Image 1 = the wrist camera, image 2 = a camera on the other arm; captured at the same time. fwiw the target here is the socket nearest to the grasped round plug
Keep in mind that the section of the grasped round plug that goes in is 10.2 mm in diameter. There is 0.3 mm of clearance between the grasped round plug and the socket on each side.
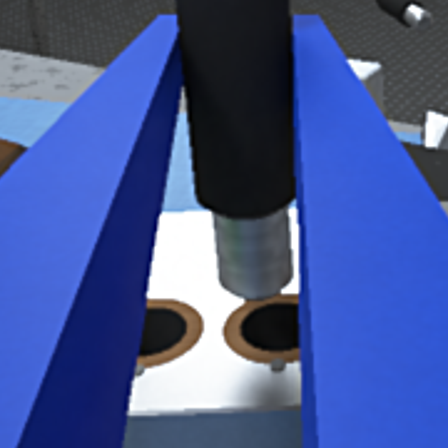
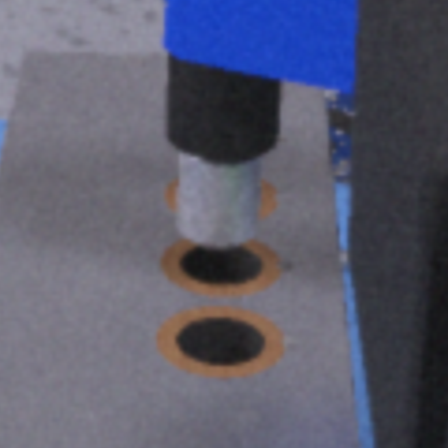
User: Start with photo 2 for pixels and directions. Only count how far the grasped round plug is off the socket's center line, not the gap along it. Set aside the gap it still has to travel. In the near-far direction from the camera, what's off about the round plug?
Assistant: It's too near the camera.
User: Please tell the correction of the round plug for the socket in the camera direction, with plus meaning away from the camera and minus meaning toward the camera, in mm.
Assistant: +2.7 mm
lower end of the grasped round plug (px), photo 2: (217, 235)
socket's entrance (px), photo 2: (221, 264)
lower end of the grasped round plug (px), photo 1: (256, 285)
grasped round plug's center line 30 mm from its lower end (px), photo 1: (238, 71)
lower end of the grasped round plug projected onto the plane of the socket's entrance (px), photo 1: (260, 323)
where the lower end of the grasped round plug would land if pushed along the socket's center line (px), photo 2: (215, 275)
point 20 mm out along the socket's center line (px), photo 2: (228, 123)
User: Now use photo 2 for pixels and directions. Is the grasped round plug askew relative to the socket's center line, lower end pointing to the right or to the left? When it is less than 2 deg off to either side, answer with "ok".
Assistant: ok
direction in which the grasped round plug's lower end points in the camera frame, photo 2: [-0.02, 0.89, 0.46]
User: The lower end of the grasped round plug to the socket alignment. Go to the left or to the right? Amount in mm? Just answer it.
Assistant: right, 0.7 mm
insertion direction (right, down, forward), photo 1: [0.07, 0.96, 0.28]
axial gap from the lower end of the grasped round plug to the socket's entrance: 5.8 mm
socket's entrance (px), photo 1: (279, 326)
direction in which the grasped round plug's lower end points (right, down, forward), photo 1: [0.07, 0.96, 0.28]
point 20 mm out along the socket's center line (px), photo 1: (269, 189)
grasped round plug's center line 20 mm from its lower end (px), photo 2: (224, 90)
